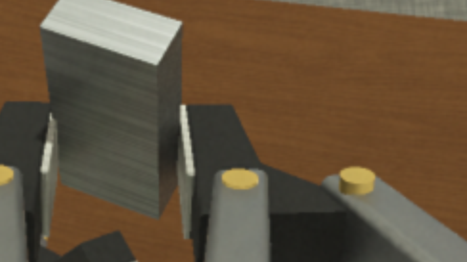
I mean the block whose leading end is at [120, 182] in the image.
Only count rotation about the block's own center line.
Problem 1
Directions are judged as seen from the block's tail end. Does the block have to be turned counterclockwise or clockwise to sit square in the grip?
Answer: counterclockwise
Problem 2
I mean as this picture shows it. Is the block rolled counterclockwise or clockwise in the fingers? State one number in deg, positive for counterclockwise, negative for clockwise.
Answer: -25
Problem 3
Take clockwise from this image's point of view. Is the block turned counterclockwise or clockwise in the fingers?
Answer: clockwise
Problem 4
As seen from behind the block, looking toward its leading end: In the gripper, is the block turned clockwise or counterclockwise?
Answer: clockwise
